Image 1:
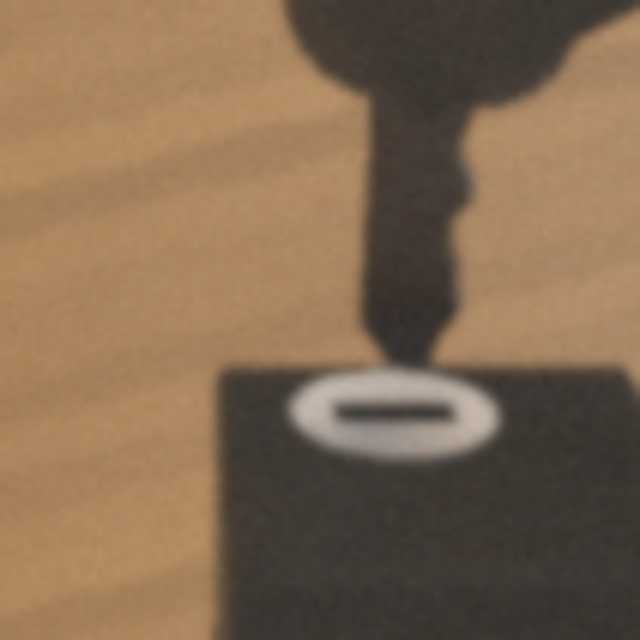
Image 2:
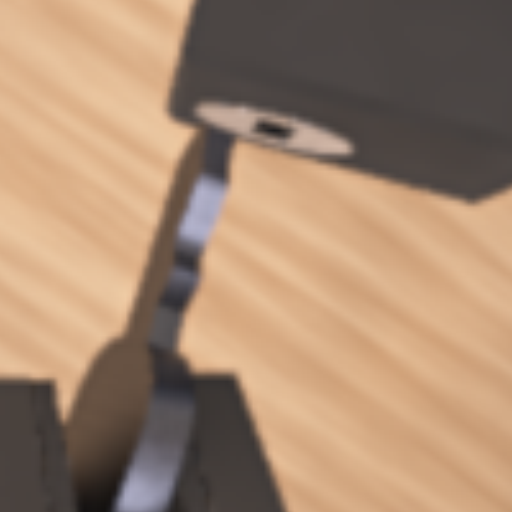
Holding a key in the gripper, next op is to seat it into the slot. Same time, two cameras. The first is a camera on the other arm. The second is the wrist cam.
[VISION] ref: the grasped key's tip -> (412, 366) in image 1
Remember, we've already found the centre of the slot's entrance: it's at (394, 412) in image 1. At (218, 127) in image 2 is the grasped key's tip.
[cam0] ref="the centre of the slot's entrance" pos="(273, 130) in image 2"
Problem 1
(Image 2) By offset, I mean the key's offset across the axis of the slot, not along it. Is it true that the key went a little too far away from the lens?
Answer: No
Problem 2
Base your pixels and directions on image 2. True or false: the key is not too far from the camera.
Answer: True
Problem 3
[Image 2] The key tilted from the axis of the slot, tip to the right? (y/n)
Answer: yes
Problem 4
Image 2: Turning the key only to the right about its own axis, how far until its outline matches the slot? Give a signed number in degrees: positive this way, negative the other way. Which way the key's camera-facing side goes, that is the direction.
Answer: -17.4
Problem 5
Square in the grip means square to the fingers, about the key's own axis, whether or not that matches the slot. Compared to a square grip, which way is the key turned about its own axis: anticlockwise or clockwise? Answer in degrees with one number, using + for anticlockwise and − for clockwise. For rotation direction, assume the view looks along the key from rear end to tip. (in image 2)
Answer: -9.0
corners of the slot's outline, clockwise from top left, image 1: (331, 402), (452, 402), (459, 422), (335, 423)
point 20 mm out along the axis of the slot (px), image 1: (408, 114)
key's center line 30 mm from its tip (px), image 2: (103, 484)
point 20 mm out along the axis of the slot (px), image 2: (209, 366)
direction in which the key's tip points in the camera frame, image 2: [0.32, -0.94, 0.15]
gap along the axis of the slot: 1.3 mm
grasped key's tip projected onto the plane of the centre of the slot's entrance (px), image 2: (222, 112)
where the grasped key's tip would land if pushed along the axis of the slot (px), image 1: (411, 384)
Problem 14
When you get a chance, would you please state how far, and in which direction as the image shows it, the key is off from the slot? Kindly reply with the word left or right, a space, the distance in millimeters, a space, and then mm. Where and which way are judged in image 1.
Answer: right 1.0 mm
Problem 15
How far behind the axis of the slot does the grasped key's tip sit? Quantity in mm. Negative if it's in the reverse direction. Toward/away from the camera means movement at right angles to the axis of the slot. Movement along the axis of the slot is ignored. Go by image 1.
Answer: 4.7
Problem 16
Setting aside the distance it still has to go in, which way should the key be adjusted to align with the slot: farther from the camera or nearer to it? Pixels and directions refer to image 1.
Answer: Nearer
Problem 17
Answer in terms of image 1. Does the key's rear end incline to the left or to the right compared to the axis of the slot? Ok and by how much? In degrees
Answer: right, 0.9°
